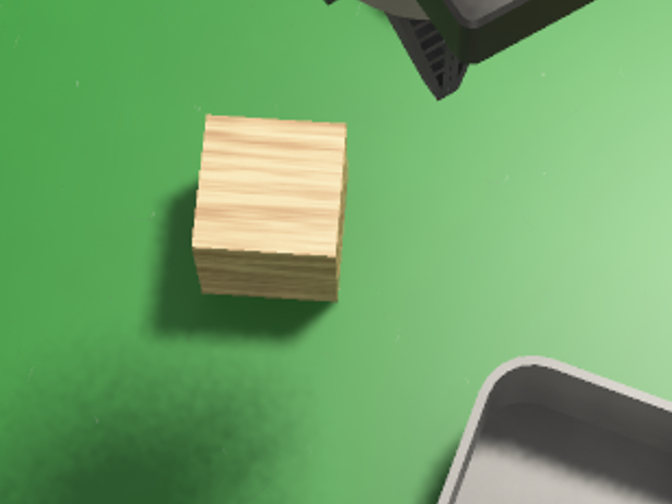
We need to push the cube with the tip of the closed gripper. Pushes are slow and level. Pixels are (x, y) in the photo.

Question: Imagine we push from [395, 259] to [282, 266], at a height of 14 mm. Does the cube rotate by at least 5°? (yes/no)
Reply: yes
